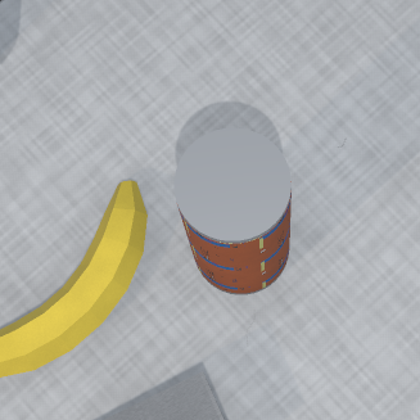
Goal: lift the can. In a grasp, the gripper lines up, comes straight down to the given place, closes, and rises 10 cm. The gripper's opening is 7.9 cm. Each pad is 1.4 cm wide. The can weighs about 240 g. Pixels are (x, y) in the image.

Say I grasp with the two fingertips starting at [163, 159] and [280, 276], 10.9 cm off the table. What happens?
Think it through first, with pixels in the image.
Way in: clear.
The fingers overlap it by 2.5 cm from their tips.
Width at the pads: 5.1 cm
Once gripped, the pads press on it about 10° from head-on.
Weight: about 240 g
Center of mass: [237, 219], 1.1 cm horizontally from the middle of where it's gripped
The pads can hold that.
Answer: It's held firmly, and lifts cleanly.
